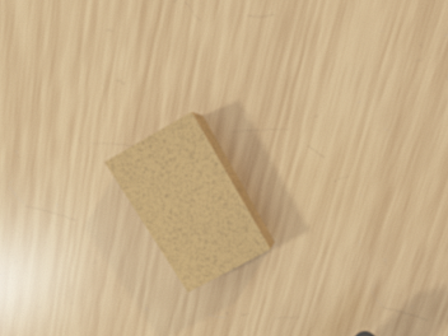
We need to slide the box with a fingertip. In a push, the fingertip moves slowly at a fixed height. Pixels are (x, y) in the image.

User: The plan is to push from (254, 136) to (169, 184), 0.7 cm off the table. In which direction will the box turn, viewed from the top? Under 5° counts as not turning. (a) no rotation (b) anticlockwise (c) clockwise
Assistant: b

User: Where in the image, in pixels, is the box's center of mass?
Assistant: (195, 204)

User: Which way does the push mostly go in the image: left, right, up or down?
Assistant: left
